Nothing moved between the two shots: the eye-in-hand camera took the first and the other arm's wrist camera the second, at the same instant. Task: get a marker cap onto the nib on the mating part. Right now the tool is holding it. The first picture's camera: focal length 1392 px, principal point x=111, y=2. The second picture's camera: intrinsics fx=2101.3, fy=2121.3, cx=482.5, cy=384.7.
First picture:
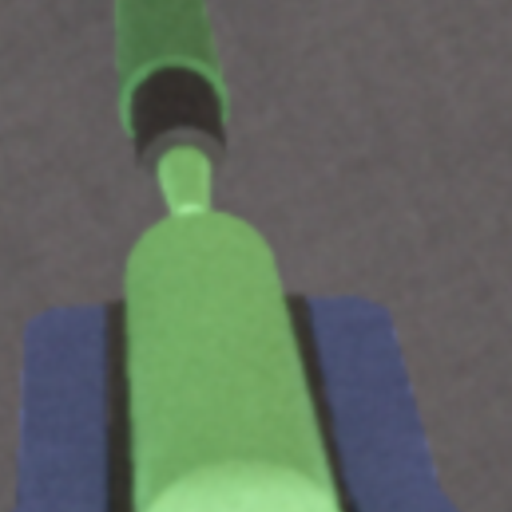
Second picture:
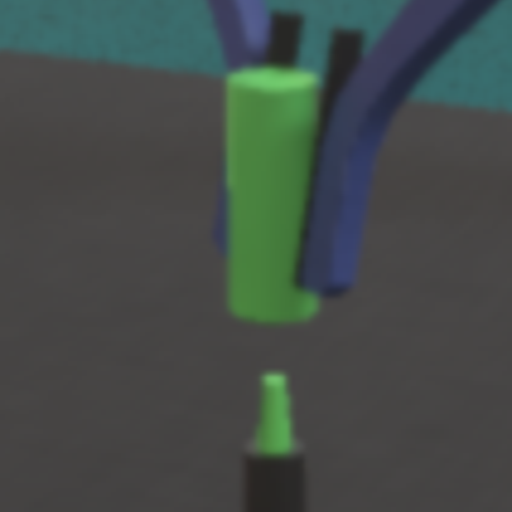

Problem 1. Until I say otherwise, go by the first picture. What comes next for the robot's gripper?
It's lined up and straight, so push it straight on.
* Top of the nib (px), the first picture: x=191, y=219
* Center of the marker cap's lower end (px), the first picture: x=200, y=276
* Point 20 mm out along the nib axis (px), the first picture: x=211, y=352
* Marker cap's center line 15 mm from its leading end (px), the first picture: x=217, y=390
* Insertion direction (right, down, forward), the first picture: [-0.01, -0.31, 0.95]
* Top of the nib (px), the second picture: x=274, y=379
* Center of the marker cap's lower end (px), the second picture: x=273, y=309
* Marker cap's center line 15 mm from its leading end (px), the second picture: x=272, y=196
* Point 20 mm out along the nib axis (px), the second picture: x=273, y=231
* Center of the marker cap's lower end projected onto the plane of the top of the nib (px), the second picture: x=274, y=379
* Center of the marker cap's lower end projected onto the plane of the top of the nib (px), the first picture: x=191, y=219
